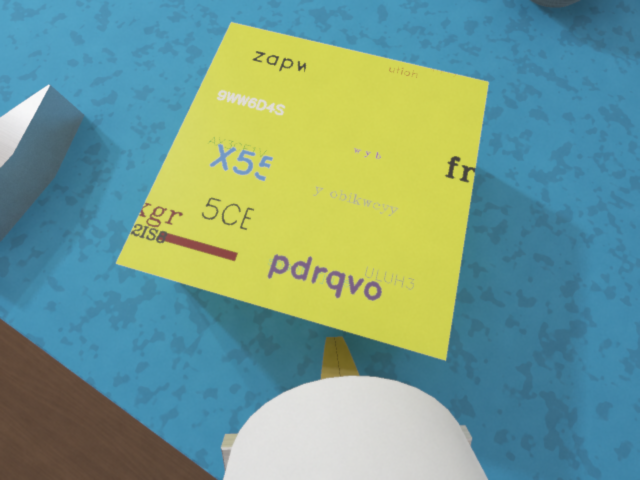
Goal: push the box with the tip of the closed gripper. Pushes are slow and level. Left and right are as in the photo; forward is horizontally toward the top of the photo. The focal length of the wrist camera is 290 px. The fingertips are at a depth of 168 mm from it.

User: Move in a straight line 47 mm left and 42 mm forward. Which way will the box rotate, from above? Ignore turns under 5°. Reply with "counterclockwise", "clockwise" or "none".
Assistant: clockwise
